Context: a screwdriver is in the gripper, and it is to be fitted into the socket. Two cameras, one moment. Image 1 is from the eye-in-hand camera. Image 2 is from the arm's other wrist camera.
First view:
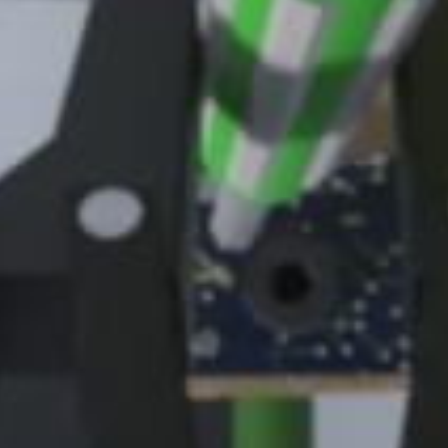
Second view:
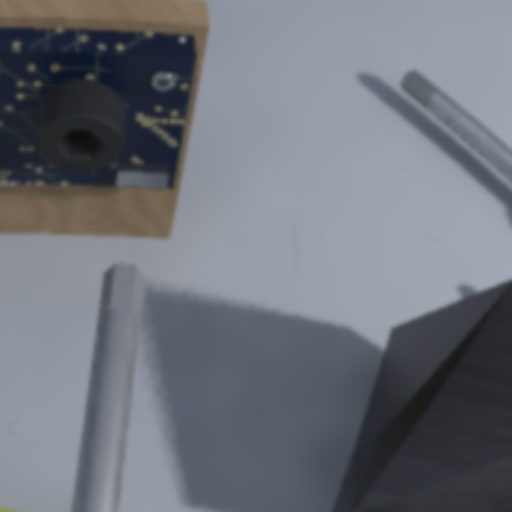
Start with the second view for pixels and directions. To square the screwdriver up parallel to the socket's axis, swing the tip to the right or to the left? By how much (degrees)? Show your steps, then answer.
Tip at [125, 273]
30 mm back along its center line: [105, 428]
If it were straight, that would be at [126, 431]
The difference has a component of 20.6 px to the left
At about 6.39 px/mm, that's 20.6 / 6.39 = 3.2 mm
Its tail end leans asin(3.2 / 30) = 6° that way, so its tip points to the right
Answer: left, 6°
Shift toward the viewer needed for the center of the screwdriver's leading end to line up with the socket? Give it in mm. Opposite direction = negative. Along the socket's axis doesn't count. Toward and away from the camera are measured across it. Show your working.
Tip at [125, 273], socket at [80, 145]
Gap along the axis ≈ 26.0 mm
Pushed straight in, it lands at [123, 161]
Its miss has a component of 15.7 px away from the viewer
Scale that way ≈ 3.58 px/mm
Offset = 15.7 / 3.58 = 4.4 mm
Answer: 4.4
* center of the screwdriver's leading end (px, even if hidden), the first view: [234, 228]
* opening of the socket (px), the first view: [291, 280]
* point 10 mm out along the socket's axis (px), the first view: [290, 271]
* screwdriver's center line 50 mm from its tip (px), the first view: [259, 156]
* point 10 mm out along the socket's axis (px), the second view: [79, 186]
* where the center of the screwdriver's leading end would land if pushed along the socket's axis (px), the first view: [241, 257]
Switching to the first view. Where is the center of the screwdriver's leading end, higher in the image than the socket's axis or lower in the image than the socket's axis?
higher
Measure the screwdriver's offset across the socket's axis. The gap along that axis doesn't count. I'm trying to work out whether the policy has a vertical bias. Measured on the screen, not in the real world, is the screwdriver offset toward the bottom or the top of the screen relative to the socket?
Top
